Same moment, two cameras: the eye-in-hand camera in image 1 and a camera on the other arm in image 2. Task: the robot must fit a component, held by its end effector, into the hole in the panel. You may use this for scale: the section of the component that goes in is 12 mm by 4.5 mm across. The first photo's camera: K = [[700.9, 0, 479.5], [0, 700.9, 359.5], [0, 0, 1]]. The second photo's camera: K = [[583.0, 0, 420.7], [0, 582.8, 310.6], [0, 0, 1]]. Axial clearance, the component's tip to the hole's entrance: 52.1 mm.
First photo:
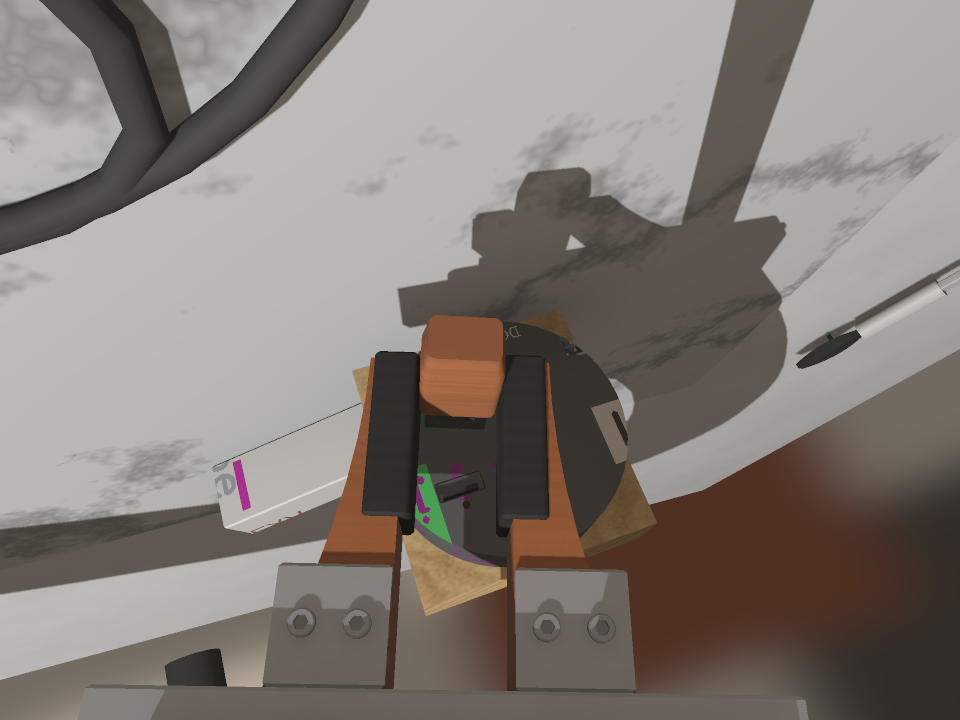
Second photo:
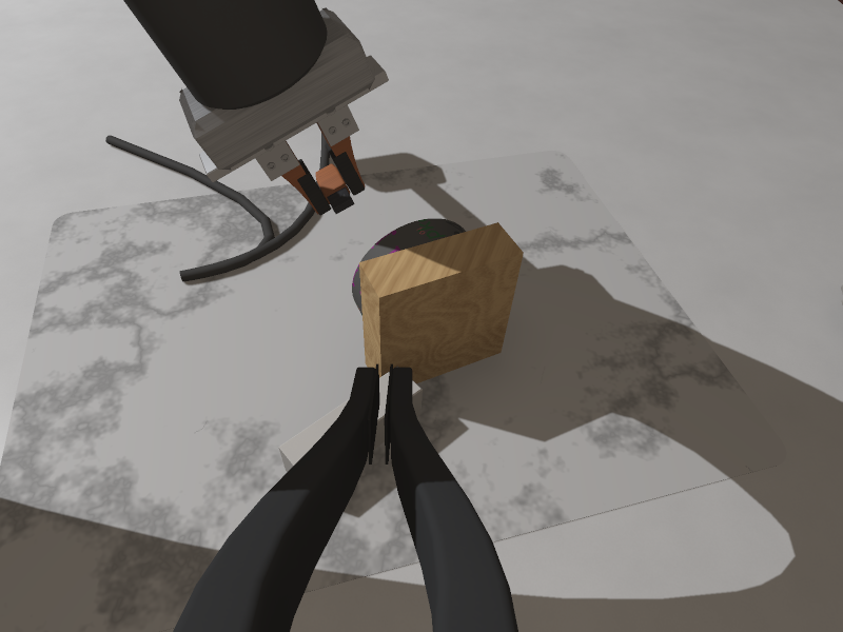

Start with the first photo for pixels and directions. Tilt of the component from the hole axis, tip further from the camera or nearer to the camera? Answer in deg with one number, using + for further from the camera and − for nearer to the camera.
-1

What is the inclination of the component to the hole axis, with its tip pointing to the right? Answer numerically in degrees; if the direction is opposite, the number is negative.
-2

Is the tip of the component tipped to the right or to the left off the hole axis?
left

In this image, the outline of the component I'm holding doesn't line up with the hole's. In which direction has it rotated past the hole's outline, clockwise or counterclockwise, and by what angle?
Clockwise, 20°.

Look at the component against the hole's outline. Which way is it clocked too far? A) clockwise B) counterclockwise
A
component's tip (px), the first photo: (454, 418)
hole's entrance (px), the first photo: (460, 486)
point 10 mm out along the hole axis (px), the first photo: (460, 476)
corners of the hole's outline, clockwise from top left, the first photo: (435, 485), (478, 471), (484, 487), (440, 502)
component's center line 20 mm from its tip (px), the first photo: (460, 376)
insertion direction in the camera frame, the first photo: [-0.04, 0.43, 0.90]
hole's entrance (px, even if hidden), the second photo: (383, 265)
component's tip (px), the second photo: (343, 206)
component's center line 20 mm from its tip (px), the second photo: (333, 186)
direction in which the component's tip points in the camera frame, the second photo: [0.38, 0.70, -0.61]
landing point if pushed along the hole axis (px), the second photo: (380, 267)
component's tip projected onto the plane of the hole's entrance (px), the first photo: (452, 486)

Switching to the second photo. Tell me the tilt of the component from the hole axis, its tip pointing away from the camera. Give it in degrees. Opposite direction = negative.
-1
